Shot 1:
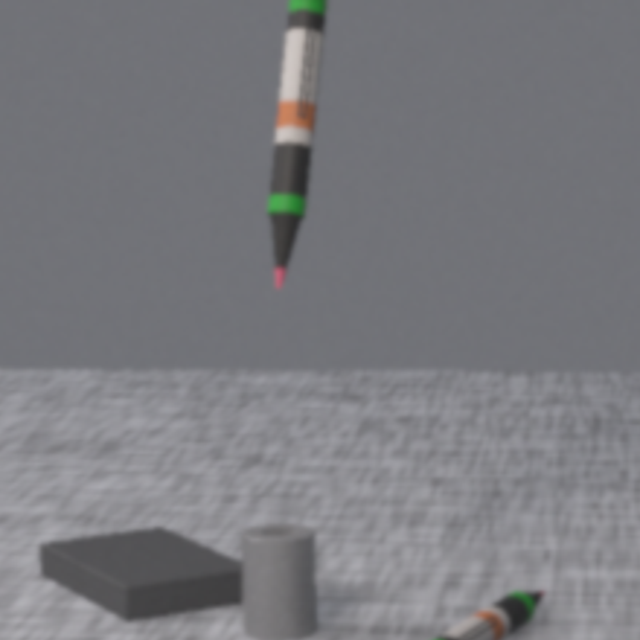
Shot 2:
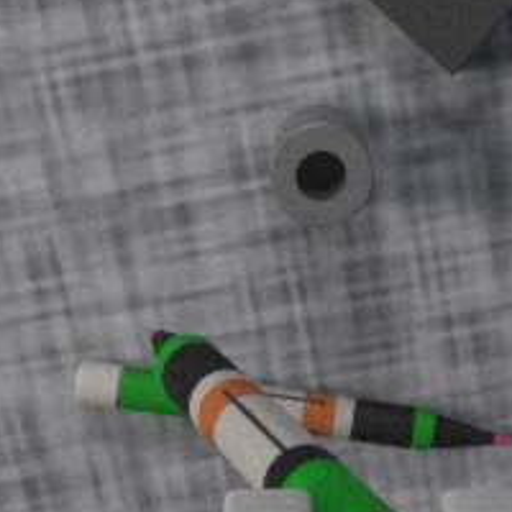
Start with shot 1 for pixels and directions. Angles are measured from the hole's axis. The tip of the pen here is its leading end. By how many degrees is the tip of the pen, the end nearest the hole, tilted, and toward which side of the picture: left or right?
6.9° to the left
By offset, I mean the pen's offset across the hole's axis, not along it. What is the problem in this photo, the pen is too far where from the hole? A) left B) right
B
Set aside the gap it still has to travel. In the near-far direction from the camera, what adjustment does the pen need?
Move it farther from the camera.
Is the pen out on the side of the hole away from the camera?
No
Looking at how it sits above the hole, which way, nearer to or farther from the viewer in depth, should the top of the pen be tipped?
Toward the viewer
